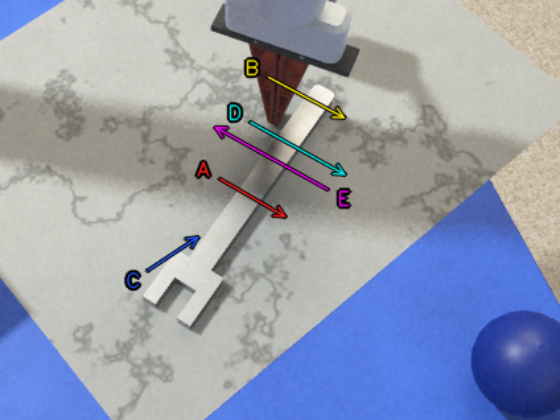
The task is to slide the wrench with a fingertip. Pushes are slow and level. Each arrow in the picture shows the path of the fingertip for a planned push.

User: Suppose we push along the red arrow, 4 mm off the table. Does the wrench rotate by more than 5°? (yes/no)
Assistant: yes
